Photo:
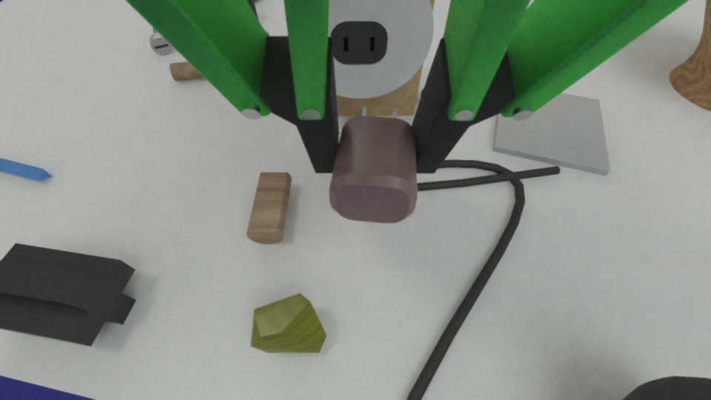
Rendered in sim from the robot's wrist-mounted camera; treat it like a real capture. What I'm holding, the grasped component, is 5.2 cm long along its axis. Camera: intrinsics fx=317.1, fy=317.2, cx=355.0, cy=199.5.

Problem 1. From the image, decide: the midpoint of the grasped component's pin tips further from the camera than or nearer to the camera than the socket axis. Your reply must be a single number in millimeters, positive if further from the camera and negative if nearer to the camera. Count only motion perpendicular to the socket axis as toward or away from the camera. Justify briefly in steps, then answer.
Tip at (379, 114), socket at (359, 44)
Gap along the axis ≈ 41.8 mm
Pushed straight in, it lands at (375, 57)
Its miss has a component of 14.1 px further from the camera
Scale that way ≈ 1.93 px/mm
Offset = 14.1 / 1.93 = 7.3 mm
So: 7.3

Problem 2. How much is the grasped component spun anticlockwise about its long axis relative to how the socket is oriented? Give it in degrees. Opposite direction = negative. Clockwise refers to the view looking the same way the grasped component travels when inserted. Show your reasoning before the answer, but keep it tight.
Across its tip, its midline runs from (363, 112) to (396, 115)
Matched to the socket, that would run from (363, 113) to (396, 114)
So it's rolled about 1° clockwise
So: -1

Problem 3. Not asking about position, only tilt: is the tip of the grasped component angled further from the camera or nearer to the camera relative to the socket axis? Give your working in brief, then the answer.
If it were straight, the grasped component would be seen about 41° from end-on
It's seen about 32° from end-on
Its rear end leans 41 - 32 = 9° nearer to the camera, so its tip points further from the camera
So: further

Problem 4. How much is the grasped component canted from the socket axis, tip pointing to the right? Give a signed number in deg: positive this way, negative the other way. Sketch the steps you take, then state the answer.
Tip at (379, 114)
50 mm back along its center line: (372, 200)
If it were straight, that would be at (386, 214)
The difference has a component of 13.9 px to the left
At about 3.04 px/mm, that's 13.9 / 3.04 = 4.6 mm
Its rear end leans asin(4.6 / 50) = 5° that way, so its tip points to the right
So: 5
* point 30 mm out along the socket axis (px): (359, 83)
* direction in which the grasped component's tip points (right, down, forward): [0.10, -0.73, 0.67]
